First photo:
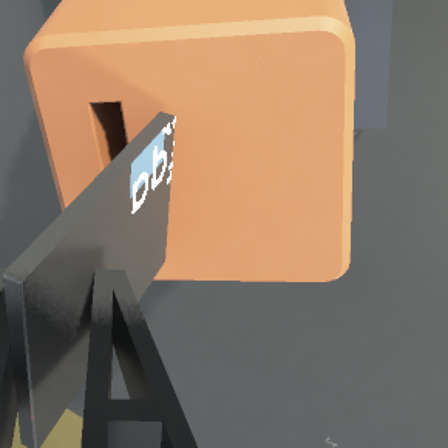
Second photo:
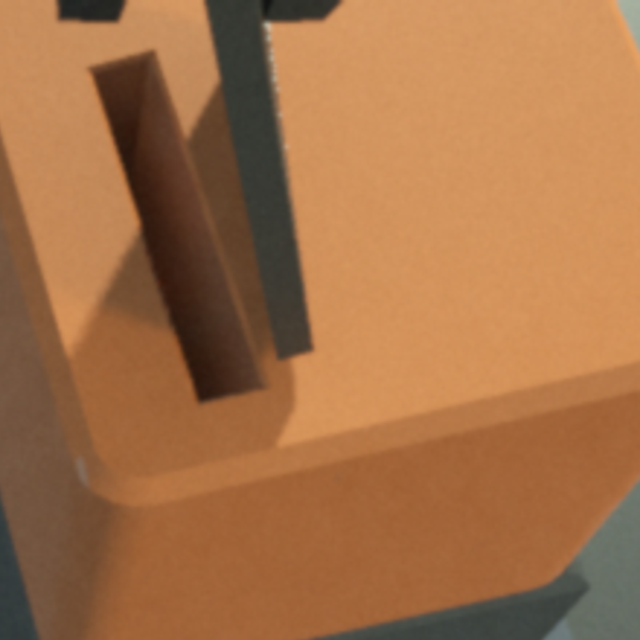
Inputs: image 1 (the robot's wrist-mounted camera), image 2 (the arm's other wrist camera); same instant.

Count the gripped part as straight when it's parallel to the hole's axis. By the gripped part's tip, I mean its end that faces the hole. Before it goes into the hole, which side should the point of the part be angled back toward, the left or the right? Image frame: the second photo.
It should be angled back toward the left.

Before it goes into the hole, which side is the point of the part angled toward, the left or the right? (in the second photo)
It's angled toward the right.

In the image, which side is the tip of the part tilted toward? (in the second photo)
Right

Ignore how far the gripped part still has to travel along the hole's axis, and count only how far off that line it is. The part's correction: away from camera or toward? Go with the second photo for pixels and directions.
Toward the camera.

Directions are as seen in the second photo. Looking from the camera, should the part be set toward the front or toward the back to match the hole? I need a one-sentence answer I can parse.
It should be set toward the front.

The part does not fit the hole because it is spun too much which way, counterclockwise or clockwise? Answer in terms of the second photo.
clockwise

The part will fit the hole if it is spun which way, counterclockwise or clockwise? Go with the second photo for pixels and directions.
counterclockwise

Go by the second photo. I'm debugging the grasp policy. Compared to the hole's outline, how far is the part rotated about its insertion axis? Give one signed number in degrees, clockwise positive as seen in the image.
9.8°

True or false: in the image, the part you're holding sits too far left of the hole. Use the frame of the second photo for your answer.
False

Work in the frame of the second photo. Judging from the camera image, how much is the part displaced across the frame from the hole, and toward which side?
5.5 mm toward the right

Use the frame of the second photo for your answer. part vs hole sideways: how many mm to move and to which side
5.5 mm, left
